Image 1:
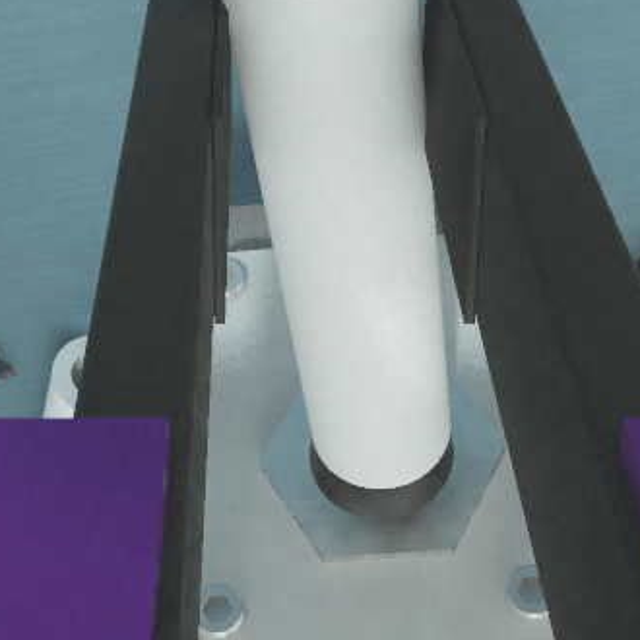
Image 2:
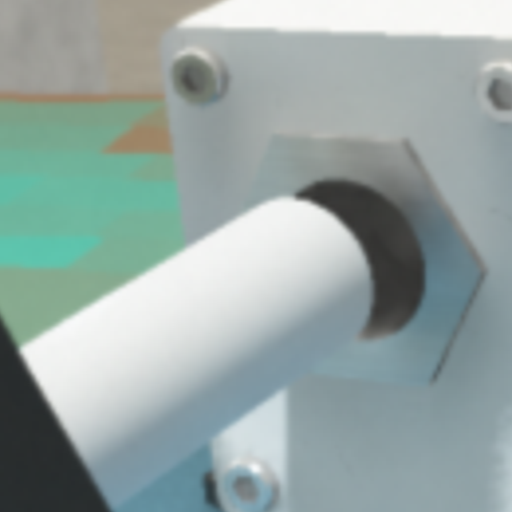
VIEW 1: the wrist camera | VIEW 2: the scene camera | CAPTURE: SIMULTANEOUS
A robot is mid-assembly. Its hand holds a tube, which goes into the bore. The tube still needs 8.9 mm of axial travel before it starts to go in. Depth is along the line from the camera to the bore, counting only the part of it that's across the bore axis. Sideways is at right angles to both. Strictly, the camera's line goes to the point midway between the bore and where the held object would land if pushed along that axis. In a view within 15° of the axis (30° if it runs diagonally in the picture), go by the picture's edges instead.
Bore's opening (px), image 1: [381, 452]
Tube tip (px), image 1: [380, 425]
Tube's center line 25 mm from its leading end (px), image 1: [364, 310]
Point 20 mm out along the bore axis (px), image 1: [368, 367]
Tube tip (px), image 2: [301, 276]
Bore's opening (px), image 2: [349, 260]
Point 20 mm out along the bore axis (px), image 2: [250, 325]
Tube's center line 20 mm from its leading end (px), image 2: [196, 344]
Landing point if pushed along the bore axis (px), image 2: [343, 248]
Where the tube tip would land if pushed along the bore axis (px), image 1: [386, 460]
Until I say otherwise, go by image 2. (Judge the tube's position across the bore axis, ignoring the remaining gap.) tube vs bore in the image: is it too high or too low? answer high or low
high
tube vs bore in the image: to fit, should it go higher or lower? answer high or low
low
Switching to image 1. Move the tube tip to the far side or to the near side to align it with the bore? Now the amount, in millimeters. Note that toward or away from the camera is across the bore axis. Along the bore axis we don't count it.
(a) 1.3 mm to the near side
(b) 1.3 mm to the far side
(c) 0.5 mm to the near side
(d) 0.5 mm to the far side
b
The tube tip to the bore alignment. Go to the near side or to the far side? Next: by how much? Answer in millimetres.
1.3 mm to the far side
